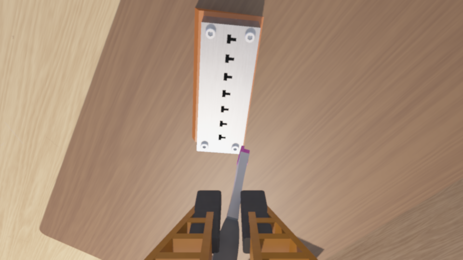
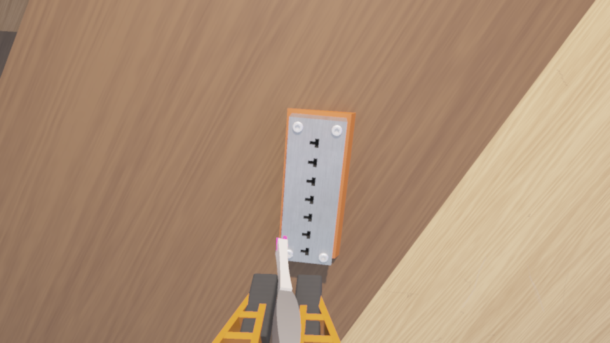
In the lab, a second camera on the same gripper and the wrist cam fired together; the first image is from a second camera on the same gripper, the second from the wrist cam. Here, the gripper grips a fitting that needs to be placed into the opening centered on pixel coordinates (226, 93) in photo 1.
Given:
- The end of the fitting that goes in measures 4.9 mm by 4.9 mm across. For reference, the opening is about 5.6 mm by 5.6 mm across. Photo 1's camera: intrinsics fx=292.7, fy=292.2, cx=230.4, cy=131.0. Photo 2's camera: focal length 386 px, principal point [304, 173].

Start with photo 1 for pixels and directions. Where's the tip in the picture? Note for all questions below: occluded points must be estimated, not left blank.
[244, 149]

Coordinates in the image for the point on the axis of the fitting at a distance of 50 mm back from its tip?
[228, 233]

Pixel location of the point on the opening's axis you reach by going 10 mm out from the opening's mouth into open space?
[226, 101]

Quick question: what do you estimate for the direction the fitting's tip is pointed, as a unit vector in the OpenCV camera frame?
[0.16, -0.57, 0.81]

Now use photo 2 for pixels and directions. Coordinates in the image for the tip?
[281, 239]

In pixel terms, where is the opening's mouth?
[309, 199]

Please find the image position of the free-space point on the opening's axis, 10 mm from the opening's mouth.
[308, 205]

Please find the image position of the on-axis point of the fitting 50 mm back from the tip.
[284, 304]

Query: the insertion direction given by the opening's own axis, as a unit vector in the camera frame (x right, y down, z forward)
[0.07, -0.30, 0.95]

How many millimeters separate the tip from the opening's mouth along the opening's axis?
56.8 mm

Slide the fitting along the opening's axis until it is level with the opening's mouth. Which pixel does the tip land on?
[293, 197]

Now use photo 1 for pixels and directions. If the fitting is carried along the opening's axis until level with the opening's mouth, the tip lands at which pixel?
[241, 95]

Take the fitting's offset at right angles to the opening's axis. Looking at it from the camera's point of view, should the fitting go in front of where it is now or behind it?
front

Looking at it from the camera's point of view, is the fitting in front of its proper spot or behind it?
behind

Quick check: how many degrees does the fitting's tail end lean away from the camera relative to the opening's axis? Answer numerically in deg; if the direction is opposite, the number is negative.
-1

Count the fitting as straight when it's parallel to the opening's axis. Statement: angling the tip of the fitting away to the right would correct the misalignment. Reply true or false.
false

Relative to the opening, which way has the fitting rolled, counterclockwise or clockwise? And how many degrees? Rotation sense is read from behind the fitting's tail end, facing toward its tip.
Unclear from this view: probably between 16 degrees clockwise and 17 degrees counterclockwise. I'd look again from closer, or from another side.

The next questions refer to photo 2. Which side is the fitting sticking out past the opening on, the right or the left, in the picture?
left

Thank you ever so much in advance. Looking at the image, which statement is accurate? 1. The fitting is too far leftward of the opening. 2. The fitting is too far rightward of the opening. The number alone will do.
1
